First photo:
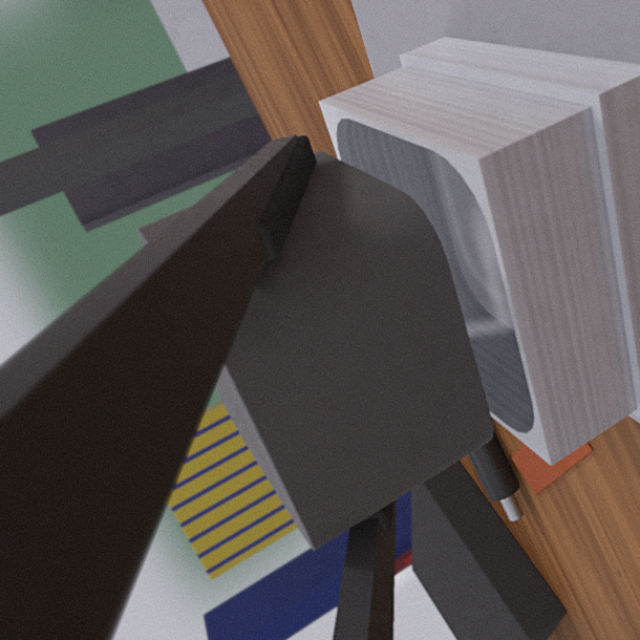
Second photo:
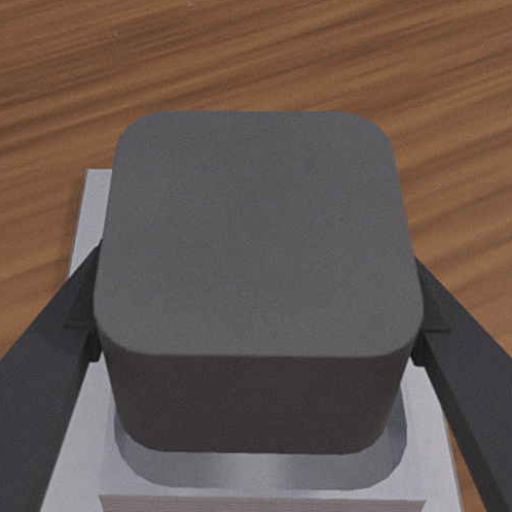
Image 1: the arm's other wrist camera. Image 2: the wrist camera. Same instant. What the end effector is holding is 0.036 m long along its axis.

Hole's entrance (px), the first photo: [428, 273]
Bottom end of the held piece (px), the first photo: [399, 293]
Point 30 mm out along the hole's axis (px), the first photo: [284, 348]
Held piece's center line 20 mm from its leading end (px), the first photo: [304, 343]
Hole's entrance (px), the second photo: [257, 346]
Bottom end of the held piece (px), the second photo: [250, 325]
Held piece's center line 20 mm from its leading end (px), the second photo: [253, 269]
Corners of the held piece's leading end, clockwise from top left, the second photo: [136, 223], [362, 225], [396, 456], [110, 451]
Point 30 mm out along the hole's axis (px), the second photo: [262, 262]
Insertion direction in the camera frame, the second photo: [0.02, 0.71, 0.71]
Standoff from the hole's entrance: 6.2 mm
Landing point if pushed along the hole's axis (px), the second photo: [250, 341]
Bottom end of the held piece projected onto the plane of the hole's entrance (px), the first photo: [427, 278]
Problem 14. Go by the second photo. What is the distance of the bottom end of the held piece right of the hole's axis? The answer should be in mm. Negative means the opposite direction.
-1.6
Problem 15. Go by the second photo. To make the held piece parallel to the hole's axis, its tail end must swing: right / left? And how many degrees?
0.1 degrees left
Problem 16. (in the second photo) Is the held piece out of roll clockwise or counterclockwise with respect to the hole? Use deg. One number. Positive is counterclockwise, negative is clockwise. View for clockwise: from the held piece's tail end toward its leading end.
0.0
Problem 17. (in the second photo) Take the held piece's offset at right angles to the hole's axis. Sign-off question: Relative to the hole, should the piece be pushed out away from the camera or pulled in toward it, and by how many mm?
In toward the camera, 1.0 mm
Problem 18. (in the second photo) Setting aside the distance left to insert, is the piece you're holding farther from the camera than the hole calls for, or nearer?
Farther
